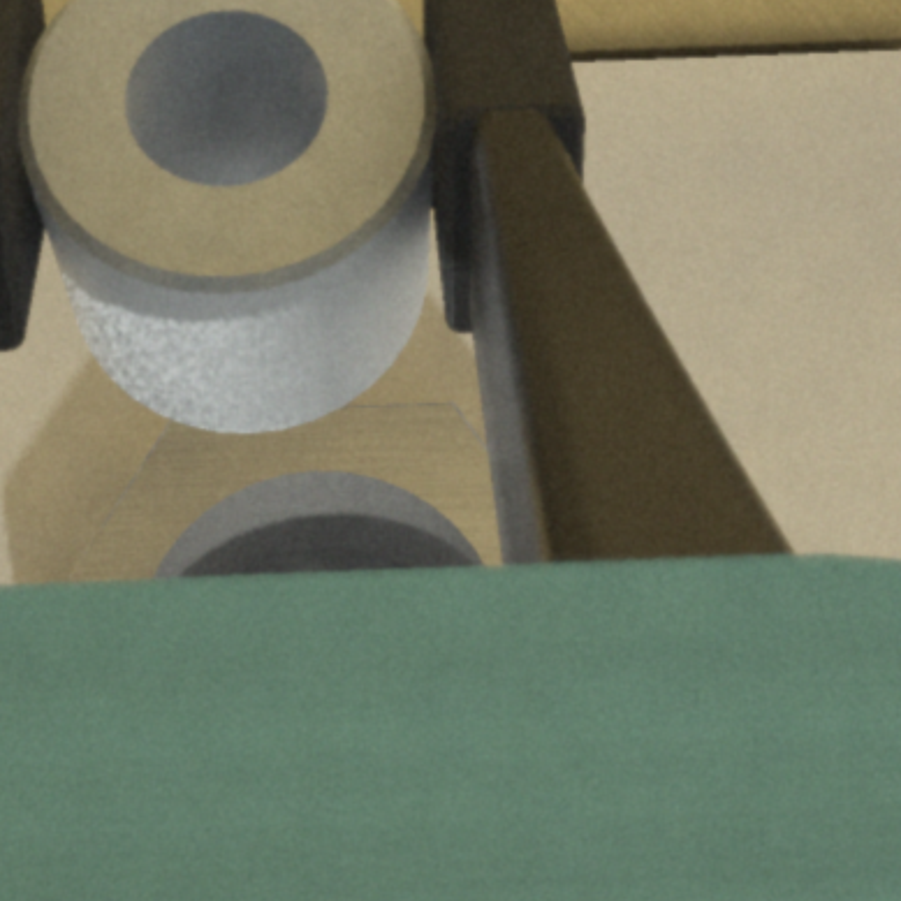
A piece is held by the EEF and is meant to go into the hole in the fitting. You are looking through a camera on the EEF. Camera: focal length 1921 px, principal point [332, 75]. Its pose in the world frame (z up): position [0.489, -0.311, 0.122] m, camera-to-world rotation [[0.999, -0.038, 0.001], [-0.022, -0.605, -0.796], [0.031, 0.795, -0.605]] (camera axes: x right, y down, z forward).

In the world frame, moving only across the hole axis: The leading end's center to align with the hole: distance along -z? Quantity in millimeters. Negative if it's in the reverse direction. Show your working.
Move right ≈ 2.8 mm, along [1.00, 0.00, -0.07]
Move to the far side ≈ -13.5 mm, along [-0.07, 0.00, -1.00]
z: 2.8 × -0.07 + -13.5 × -1.0 = 13.3 mm
Final answer: -13.3

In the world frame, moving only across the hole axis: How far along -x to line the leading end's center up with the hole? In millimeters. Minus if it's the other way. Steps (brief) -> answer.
Move right ≈ 2.8 mm, along [1.00, 0.00, -0.07]
Move to the far side ≈ -13.5 mm, along [-0.07, 0.00, -1.00]
x: 2.8 × 1.0 + -13.5 × -0.07 = 3.7 mm
Final answer: -3.7

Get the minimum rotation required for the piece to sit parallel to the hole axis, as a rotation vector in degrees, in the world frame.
[-6, 0, 0]

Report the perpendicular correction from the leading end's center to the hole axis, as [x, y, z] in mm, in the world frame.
[3.7, 0.0, 13.3]

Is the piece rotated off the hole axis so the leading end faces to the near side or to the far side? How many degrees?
far side, 6 degrees

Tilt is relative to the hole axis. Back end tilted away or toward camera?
toward

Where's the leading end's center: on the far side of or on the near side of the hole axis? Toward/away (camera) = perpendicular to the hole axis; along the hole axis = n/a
far side

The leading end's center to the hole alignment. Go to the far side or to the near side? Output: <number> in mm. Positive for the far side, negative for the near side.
-13.5

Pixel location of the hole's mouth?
[320, 641]

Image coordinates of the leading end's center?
[248, 261]

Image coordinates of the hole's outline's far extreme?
[304, 472]

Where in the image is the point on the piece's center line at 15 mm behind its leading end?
[235, 160]

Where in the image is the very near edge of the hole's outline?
[339, 832]

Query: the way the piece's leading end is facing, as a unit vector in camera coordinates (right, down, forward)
[0.02, 0.51, 0.86]

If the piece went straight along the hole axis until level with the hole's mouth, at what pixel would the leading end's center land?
[273, 492]

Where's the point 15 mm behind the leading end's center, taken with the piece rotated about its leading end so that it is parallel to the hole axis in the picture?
[235, 138]
